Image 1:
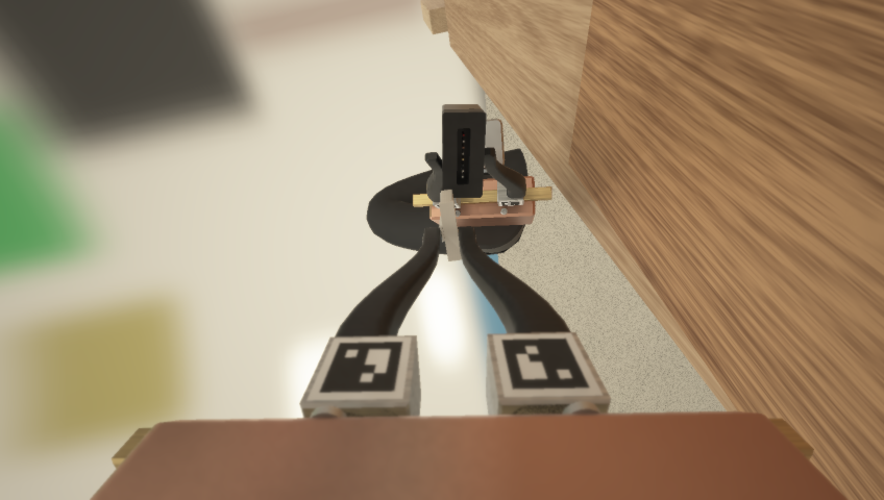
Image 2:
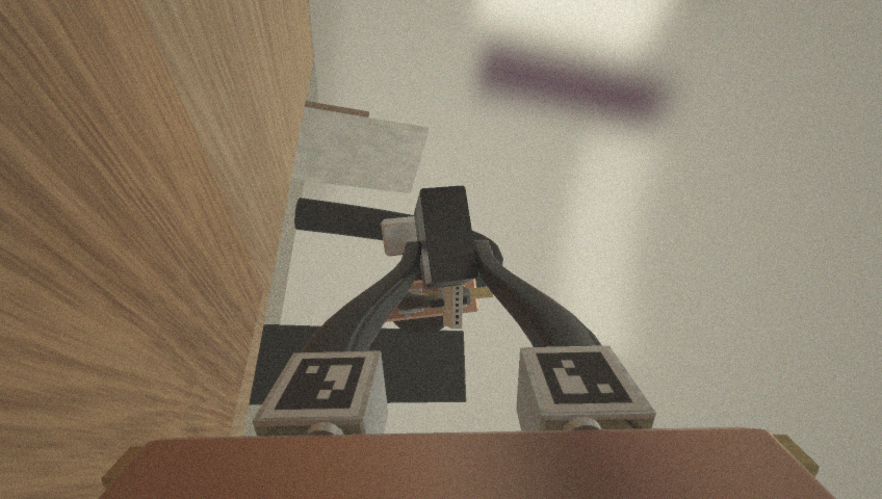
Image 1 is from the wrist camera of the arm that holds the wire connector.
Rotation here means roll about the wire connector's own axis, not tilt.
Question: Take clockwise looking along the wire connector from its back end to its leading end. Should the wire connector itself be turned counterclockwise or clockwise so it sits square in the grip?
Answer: clockwise
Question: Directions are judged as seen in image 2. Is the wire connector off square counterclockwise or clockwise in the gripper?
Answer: clockwise
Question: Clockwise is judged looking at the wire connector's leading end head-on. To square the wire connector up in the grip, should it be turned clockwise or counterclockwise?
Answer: counterclockwise
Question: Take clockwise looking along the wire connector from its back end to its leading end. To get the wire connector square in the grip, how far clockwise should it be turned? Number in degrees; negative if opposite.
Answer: 7
